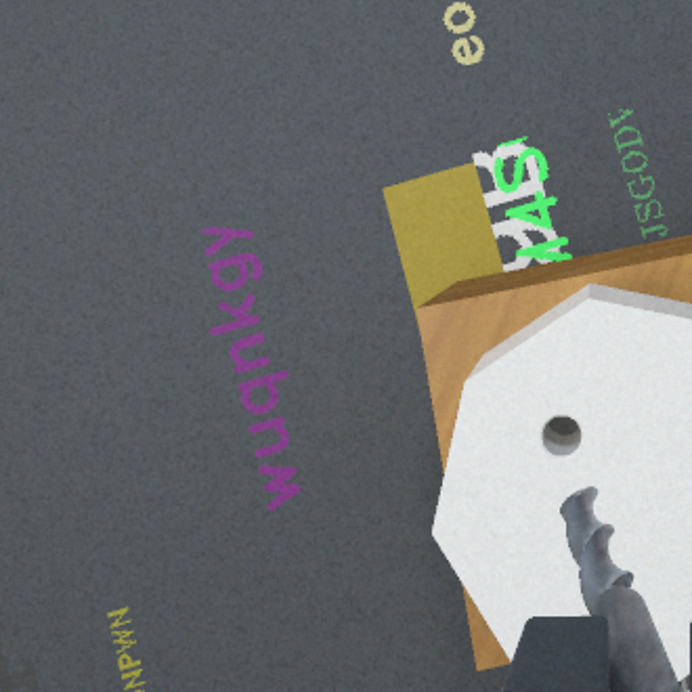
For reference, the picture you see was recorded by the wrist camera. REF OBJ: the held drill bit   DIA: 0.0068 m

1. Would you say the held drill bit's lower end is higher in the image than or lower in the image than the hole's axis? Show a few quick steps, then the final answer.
Leading end at (579, 501), hole at (561, 436)
Gap along the axis ≈ 57.4 mm
Pushed straight in, it lands at (584, 415)
Its miss has a component of 20.9 px up in the image
Scale that way ≈ 4.83 px/mm
Offset = 20.9 / 4.83 = 4.3 mm
=> Higher
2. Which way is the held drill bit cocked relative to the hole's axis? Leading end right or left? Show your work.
Leading end at (579, 501)
50 mm back along its center line: (630, 650)
If it were straight, that would be at (569, 651)
The difference has a component of 61.1 px right
At about 9.43 px/mm, that's 61.1 / 9.43 = 6.5 mm
Its rear end leans asin(6.5 / 50) = 7° that way, so its leading end points left
=> Left
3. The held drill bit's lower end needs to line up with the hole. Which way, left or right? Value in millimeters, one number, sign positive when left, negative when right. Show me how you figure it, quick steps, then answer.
Leading end at (579, 501), hole at (561, 436)
Gap along the axis ≈ 57.4 mm
Pushed straight in, it lands at (584, 415)
Its miss has a component of 22.8 px right
Scale that way ≈ 4.68 px/mm
Offset = 22.8 / 4.68 = 4.9 mm
=> +4.9
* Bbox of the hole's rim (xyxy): [542, 416, 581, 457]
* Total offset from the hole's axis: 6.5 mm
